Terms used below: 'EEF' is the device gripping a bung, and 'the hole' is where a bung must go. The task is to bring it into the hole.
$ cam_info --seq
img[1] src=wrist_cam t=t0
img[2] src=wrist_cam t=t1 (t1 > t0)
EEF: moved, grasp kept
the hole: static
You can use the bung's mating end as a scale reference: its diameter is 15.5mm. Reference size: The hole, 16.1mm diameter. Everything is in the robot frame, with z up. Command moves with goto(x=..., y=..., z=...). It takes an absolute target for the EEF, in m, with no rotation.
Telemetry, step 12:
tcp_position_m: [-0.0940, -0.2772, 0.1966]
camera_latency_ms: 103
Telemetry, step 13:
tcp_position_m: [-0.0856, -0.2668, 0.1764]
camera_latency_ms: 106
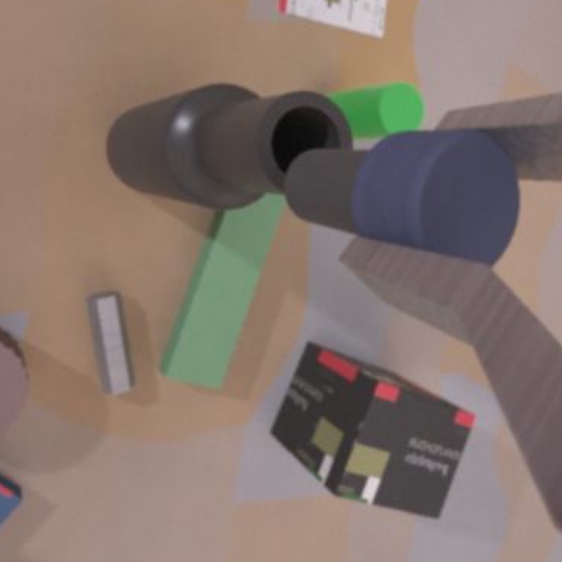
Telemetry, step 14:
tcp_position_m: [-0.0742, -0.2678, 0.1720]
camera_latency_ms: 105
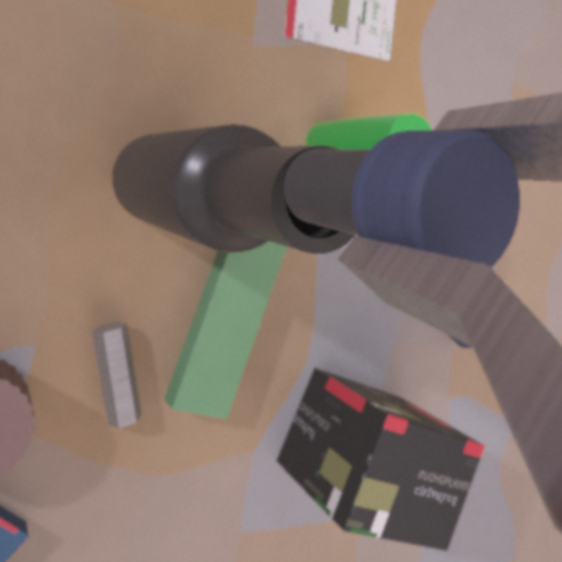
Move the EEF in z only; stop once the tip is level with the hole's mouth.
goto(x=-0.0742, y=-0.2678, z=0.1676)
